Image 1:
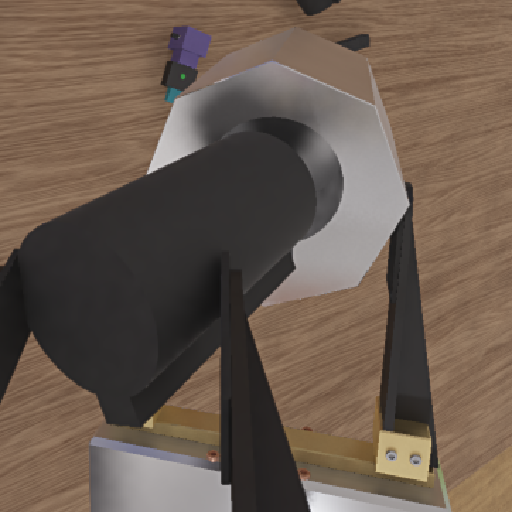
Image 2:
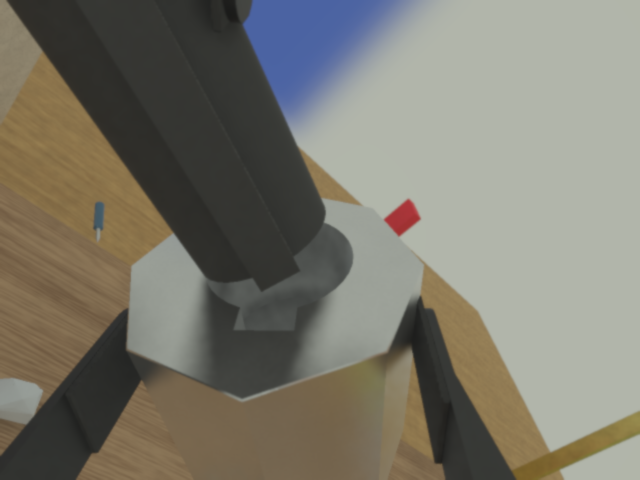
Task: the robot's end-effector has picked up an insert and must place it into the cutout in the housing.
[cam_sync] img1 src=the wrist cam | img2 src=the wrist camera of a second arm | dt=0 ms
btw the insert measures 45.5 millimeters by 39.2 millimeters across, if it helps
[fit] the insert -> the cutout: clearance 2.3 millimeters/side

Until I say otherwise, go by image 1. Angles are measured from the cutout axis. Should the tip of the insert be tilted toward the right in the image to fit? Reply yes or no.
no
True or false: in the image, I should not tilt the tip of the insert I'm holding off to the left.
False
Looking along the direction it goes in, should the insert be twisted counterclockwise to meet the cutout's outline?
No.
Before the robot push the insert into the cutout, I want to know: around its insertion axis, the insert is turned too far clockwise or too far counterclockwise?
Too far counterclockwise
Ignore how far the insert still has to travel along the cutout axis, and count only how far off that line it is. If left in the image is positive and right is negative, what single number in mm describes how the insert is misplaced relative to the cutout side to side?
+3.8 mm
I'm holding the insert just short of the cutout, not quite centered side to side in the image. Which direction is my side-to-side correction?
Rightward.
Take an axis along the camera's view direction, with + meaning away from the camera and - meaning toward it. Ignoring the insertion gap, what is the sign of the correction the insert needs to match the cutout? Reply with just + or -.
-
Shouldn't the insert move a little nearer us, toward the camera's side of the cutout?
Yes
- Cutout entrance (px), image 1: [272, 183]
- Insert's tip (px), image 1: [256, 192]
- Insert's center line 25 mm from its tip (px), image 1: [214, 221]
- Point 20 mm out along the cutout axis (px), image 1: [264, 208]
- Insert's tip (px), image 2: [262, 234]
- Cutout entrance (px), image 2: [279, 256]
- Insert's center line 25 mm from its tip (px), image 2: [217, 157]
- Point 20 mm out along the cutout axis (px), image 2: [271, 198]
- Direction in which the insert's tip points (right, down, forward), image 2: [0.37, 0.77, 0.51]
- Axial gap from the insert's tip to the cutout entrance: 8.4 mm
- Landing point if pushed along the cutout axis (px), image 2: [265, 257]
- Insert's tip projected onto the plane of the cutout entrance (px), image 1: [259, 182]
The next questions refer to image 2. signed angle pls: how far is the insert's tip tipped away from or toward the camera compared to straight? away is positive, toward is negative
-6°
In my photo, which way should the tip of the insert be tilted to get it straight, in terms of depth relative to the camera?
Away from the camera
